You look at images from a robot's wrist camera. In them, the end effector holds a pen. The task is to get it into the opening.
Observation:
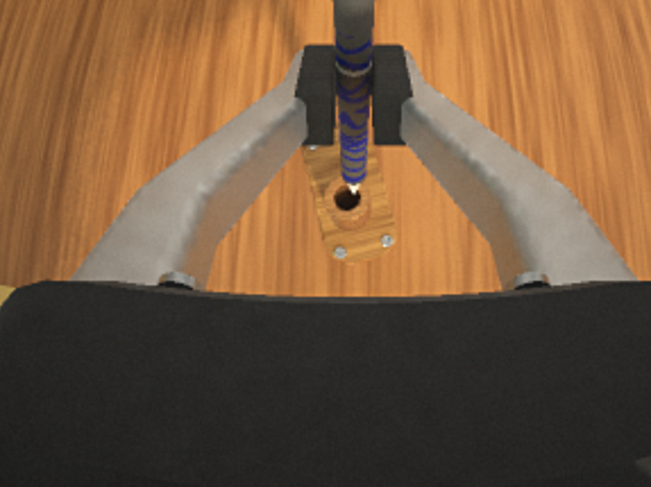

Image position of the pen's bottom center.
[353, 192]
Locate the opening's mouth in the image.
[346, 197]
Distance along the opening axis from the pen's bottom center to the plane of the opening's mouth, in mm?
Hard to tell when looking along the axis: about 0 to 21 mm. A look from the side would settle it.
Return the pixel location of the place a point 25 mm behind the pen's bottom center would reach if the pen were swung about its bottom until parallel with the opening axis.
[351, 177]
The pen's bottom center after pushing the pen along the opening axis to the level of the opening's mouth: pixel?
[354, 194]
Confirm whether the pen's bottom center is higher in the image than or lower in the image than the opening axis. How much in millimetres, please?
Higher, 1.0 mm
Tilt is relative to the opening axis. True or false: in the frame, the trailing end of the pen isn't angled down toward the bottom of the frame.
True
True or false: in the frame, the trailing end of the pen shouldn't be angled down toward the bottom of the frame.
False
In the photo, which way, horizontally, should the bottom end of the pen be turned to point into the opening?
Right
